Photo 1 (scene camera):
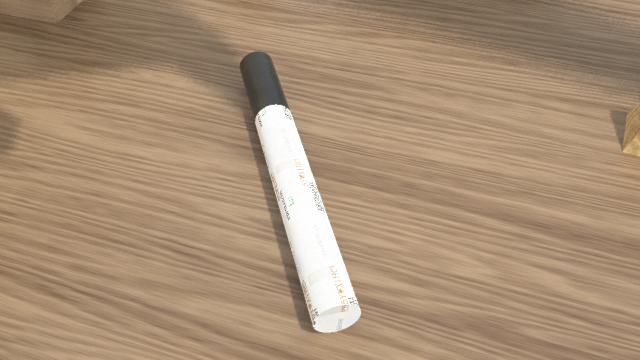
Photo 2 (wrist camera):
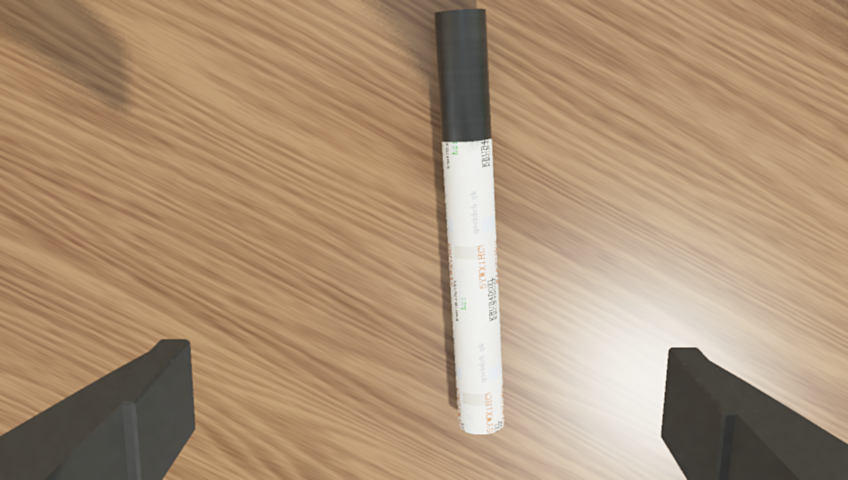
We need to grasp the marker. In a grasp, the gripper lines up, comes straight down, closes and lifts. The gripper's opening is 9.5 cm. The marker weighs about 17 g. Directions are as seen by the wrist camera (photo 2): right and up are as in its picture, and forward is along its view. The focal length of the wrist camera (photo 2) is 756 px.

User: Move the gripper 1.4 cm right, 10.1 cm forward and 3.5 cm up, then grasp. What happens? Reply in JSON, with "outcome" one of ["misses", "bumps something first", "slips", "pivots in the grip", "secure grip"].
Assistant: {"outcome": "secure grip"}

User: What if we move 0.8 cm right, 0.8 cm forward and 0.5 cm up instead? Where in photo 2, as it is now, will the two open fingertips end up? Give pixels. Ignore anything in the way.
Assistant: (241, 355) and (686, 362)

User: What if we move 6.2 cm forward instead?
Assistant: (260, 343) and (594, 348)

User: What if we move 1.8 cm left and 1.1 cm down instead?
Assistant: (107, 440) and (576, 448)

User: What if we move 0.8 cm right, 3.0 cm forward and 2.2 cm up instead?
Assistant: (262, 270) and (655, 276)
